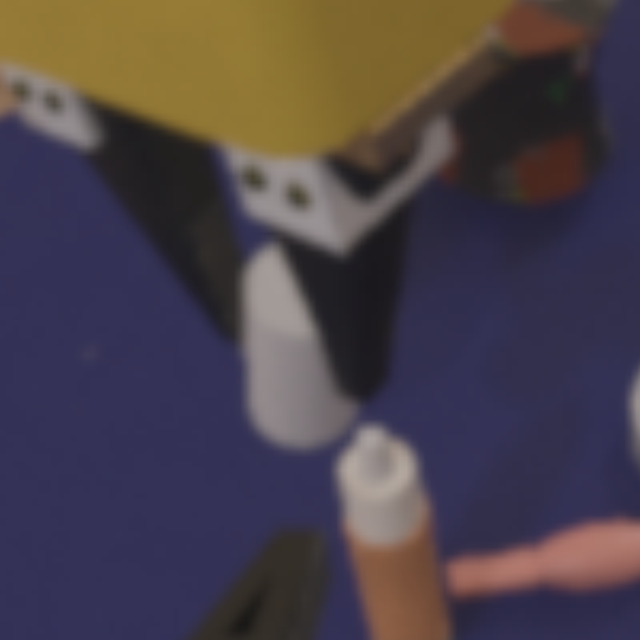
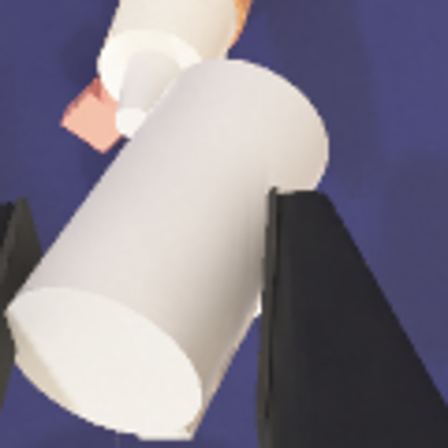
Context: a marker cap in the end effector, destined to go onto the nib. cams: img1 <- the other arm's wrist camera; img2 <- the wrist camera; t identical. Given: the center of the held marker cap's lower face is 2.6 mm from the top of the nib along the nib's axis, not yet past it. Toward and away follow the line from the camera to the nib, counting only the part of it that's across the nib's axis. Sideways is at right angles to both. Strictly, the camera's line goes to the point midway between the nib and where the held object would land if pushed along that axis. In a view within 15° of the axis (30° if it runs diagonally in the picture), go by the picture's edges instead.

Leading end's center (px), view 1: (304, 400)
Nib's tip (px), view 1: (370, 437)
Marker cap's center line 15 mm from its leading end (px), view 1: (304, 353)
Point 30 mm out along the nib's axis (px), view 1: (348, 323)
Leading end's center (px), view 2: (246, 129)
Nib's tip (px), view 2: (134, 123)
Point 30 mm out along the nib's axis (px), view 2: (53, 320)
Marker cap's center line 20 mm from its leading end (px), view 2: (169, 254)
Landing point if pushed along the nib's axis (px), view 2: (251, 115)
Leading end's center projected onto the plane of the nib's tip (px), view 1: (306, 409)
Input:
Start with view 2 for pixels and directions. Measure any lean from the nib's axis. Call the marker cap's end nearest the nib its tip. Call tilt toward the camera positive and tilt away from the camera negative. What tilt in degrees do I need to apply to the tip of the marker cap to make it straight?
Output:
-5°
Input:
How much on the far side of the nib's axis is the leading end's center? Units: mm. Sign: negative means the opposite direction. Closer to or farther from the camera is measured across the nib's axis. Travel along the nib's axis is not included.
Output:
-7
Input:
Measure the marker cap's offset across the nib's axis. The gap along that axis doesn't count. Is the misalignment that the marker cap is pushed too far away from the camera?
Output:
No
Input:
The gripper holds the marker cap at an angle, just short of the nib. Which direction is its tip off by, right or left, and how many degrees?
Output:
Right, 10 degrees
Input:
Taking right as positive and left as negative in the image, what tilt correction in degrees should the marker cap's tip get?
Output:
-10°
